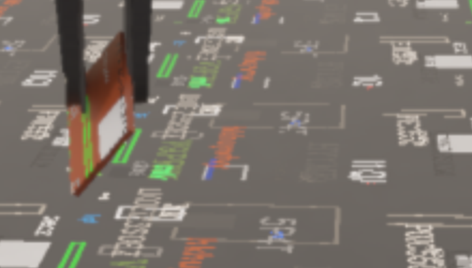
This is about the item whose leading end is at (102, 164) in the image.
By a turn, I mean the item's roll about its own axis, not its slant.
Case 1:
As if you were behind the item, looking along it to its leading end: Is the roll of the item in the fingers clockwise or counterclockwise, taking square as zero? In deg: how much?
Counterclockwise, 32°

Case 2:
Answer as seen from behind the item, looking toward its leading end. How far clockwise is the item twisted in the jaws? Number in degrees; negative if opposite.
-32
